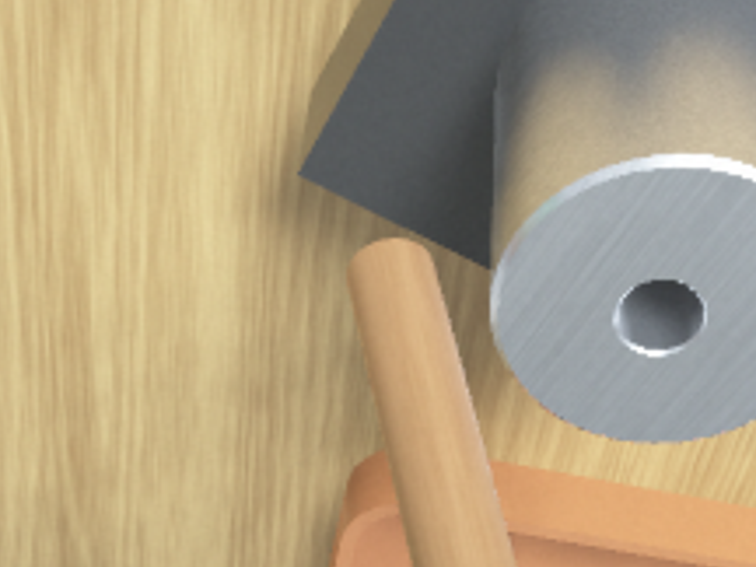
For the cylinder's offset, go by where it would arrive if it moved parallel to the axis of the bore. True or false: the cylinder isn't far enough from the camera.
True
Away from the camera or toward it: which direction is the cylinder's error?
Toward the camera.
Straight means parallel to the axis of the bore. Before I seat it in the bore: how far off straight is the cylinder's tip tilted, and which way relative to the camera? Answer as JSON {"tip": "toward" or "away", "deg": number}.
{"tip": "toward", "deg": 6}
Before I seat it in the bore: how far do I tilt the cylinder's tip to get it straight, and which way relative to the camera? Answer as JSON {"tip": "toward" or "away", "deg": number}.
{"tip": "away", "deg": 6}
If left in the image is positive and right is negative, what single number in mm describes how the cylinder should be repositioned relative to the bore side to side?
-28 mm
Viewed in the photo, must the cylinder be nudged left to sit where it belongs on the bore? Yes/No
No
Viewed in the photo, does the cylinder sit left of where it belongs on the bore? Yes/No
Yes
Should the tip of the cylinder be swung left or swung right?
It should be swung right.
